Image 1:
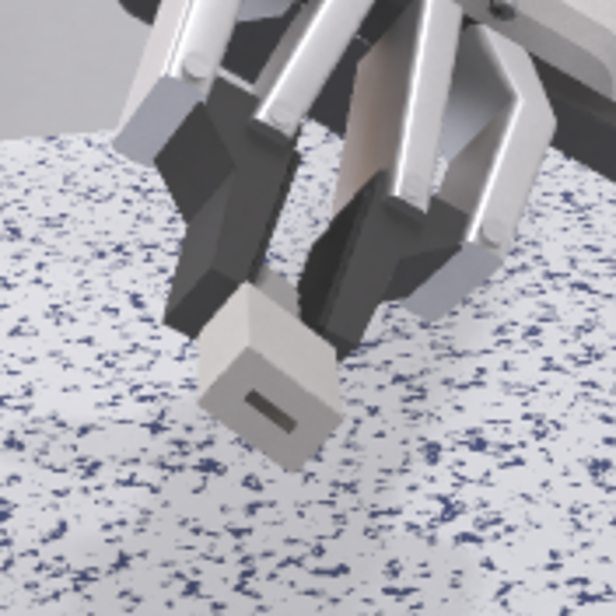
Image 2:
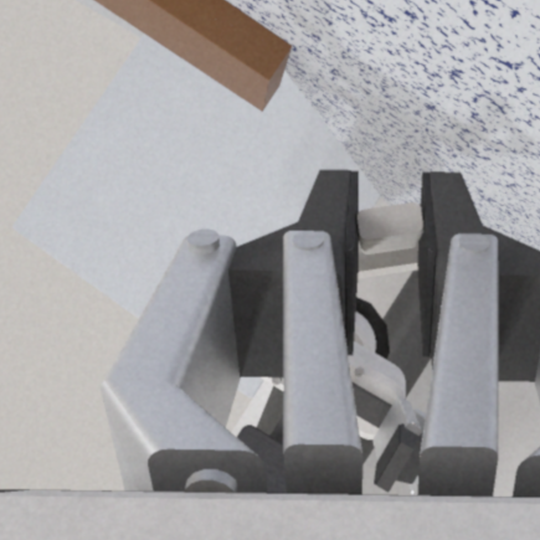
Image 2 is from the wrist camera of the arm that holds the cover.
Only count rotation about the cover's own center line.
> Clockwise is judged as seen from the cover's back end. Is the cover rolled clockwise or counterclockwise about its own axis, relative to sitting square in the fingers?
Counterclockwise
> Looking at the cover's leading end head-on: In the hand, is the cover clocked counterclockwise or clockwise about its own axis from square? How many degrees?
Clockwise, 9.5°
